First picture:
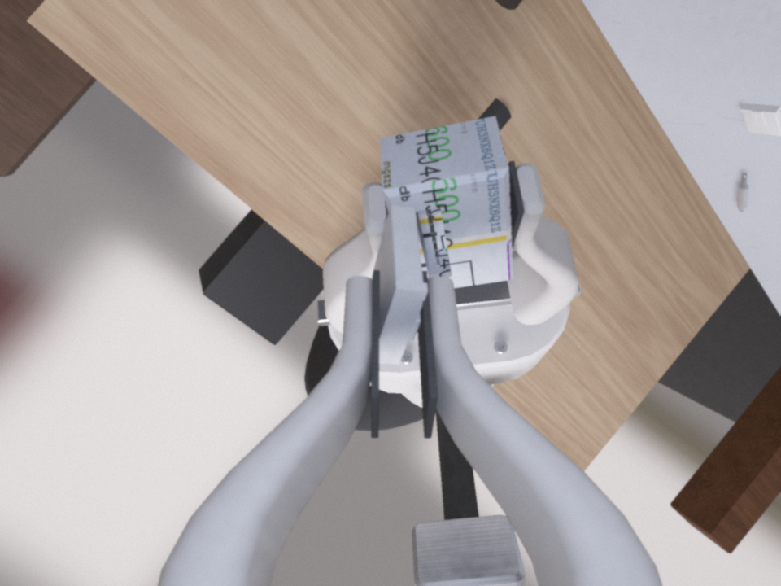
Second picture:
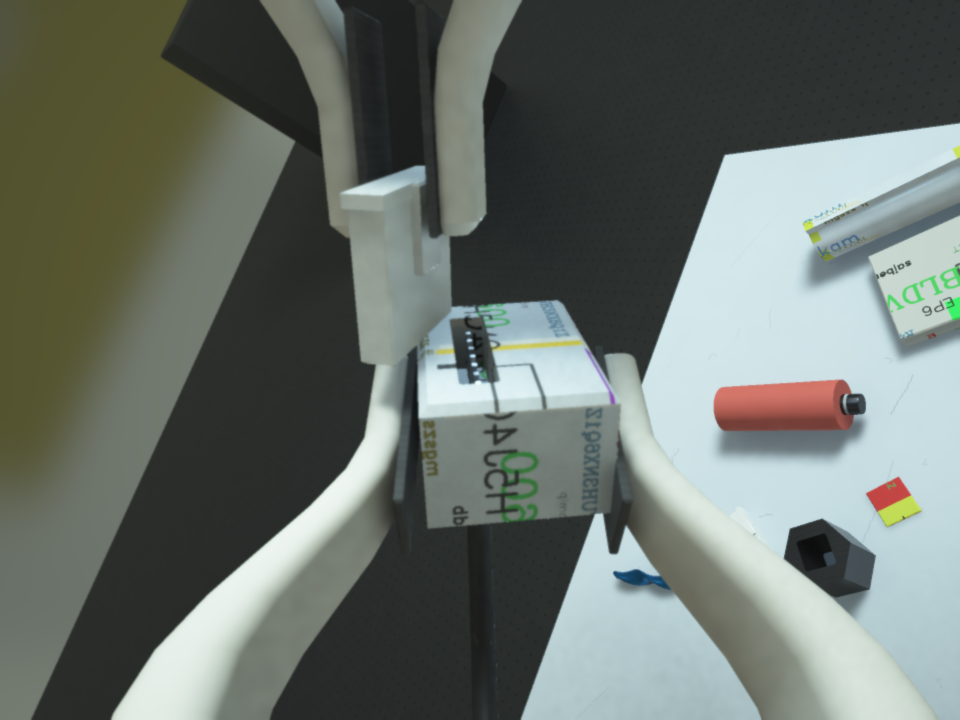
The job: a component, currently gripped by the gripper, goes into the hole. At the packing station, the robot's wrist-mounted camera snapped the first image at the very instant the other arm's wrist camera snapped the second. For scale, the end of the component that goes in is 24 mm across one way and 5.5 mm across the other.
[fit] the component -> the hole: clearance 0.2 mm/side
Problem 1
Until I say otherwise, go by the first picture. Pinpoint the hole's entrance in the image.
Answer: (434, 246)
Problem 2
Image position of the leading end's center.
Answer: (391, 244)
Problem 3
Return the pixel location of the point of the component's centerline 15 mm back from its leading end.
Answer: (395, 294)
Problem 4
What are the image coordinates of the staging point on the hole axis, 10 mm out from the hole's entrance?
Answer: (438, 279)
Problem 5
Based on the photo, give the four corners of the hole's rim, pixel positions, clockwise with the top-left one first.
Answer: (413, 211), (440, 207), (452, 276), (429, 280)
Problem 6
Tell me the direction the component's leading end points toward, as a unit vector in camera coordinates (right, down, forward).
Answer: [-0.04, -0.76, 0.64]
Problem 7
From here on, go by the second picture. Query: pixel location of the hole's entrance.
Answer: (472, 347)
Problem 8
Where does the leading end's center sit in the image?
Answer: (410, 335)
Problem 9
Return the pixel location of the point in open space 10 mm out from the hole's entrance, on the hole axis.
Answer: (470, 285)
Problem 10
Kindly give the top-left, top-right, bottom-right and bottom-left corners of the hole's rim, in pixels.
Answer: (449, 318), (483, 316), (500, 382), (458, 385)
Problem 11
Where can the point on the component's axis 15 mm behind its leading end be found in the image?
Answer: (405, 241)
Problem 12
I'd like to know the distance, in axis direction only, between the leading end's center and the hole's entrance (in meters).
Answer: 0.0009 m
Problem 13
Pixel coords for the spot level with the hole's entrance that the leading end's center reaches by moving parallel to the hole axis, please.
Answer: (410, 340)
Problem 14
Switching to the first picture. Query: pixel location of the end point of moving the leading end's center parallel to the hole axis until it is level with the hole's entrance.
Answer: (391, 241)
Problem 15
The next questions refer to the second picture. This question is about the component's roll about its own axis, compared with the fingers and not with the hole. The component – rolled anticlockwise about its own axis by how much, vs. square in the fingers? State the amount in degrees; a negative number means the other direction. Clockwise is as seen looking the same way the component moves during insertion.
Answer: -10
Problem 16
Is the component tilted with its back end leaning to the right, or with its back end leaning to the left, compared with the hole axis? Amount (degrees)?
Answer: right, 1 degree
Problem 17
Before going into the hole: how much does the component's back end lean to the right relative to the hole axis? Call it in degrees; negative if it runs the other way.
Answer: +1
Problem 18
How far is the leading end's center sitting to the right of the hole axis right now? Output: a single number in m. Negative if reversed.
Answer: -0.0095
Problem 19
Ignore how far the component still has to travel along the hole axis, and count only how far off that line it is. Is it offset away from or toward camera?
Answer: Away
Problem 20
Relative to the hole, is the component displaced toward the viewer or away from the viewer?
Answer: Away from the viewer
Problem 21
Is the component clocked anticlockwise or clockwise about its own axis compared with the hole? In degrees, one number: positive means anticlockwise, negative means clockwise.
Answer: -23
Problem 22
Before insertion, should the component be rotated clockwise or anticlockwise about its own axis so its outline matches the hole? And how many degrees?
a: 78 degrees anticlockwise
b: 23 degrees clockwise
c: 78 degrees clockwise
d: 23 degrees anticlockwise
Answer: d
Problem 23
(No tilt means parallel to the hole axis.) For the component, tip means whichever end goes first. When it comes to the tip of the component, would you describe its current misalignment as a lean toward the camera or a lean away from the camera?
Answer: Toward
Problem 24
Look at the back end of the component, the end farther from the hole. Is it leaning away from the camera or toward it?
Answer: Away
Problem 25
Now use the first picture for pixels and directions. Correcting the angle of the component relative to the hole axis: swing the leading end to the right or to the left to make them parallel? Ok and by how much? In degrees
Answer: right, 1 degree
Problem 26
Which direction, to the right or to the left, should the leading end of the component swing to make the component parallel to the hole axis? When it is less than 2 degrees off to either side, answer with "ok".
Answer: ok
